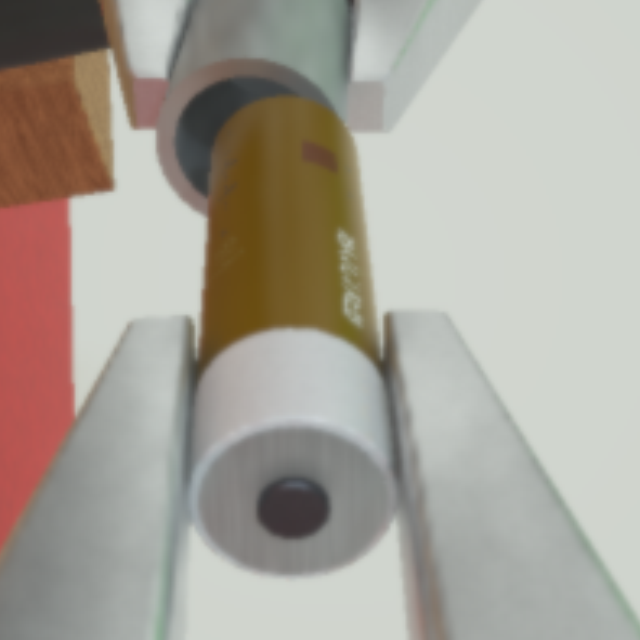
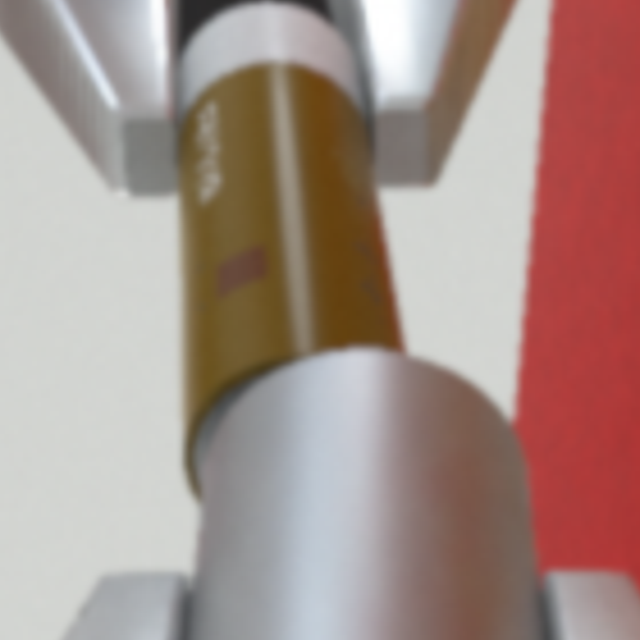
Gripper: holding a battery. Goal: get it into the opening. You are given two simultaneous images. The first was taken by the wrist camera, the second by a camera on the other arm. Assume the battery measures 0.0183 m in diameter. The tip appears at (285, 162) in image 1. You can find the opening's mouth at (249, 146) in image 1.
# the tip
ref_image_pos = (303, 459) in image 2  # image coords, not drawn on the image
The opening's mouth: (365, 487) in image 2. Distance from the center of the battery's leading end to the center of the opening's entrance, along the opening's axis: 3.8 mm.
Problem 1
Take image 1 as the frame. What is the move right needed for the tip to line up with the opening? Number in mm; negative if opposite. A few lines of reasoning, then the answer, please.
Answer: Tip at (285, 162), opening at (249, 146)
Gap along the axis ≈ 3.8 mm
Pushed straight in, it lands at (287, 148)
Its miss has a component of 37.1 px right
Scale that way ≈ 7.92 px/mm
Offset = 37.1 / 7.92 = 4.7 mm
=> -4.7
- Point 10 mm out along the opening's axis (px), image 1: (242, 183)
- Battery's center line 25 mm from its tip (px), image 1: (287, 265)
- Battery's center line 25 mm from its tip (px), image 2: (287, 291)
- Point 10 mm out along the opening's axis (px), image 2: (365, 411)
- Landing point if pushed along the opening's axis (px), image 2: (302, 489)
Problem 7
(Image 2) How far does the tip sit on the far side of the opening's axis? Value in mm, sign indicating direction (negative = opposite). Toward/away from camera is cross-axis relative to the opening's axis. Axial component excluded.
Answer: 0.3
